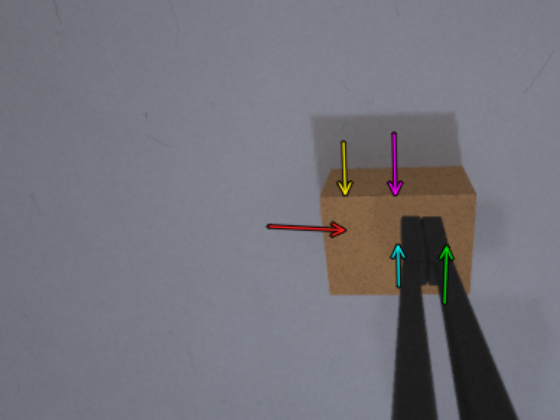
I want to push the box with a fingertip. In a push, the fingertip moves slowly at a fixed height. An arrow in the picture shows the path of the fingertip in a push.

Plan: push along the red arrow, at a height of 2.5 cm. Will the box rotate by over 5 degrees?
No
